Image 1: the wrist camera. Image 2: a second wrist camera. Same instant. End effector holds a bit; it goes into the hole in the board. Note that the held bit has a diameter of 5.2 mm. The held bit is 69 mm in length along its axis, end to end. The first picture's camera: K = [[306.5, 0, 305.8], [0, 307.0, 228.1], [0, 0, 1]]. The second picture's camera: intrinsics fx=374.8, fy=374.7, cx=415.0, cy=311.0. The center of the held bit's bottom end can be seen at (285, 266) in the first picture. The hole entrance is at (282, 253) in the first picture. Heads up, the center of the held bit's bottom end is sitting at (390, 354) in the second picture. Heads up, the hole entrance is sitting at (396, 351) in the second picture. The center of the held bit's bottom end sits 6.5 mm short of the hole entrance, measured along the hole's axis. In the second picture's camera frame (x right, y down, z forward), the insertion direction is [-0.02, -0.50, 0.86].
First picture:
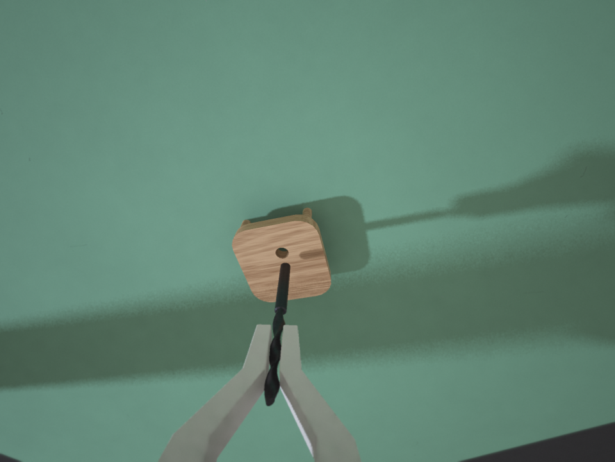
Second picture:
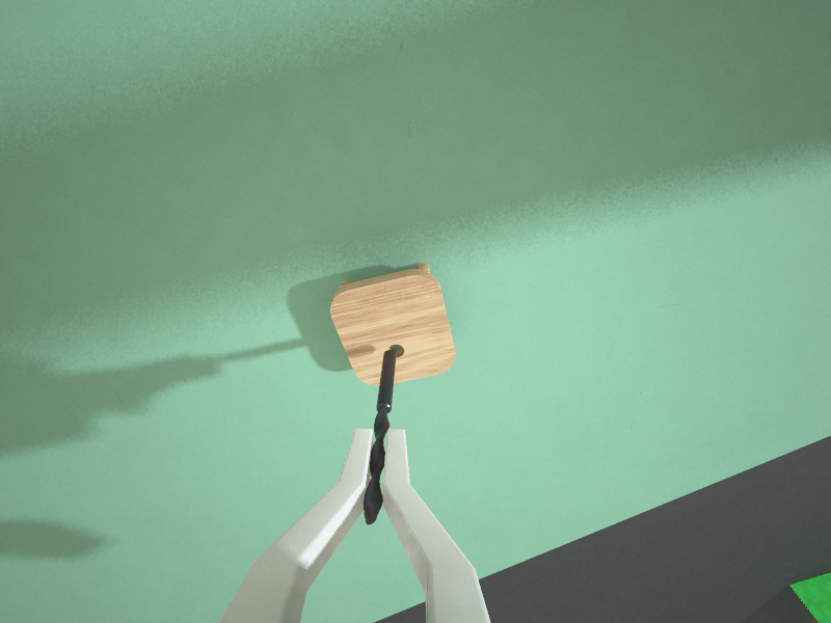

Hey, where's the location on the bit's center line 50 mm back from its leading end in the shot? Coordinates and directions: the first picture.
(276, 351)

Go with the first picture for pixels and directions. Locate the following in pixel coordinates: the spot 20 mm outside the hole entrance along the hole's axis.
(277, 279)

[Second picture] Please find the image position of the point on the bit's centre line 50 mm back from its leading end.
(378, 457)

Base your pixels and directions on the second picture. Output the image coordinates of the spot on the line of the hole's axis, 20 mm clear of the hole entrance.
(394, 382)

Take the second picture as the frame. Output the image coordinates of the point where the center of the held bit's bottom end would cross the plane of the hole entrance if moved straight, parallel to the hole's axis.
(390, 345)

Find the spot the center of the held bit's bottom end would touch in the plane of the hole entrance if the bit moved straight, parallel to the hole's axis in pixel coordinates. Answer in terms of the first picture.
(286, 258)

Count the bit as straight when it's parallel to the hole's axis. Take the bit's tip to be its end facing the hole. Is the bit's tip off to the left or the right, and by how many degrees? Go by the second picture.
The right, 2°

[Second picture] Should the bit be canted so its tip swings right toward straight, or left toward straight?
Left

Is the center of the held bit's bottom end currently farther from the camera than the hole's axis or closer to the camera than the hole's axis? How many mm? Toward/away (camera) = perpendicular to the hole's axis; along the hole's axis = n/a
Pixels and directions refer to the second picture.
closer, 3.1 mm

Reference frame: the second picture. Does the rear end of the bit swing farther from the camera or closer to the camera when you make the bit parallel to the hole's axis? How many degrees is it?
closer, 1°

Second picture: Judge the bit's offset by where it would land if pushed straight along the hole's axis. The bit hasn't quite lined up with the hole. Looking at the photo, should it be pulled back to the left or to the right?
It should be pulled back to the right.

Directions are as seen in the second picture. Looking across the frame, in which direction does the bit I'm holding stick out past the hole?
To the left.
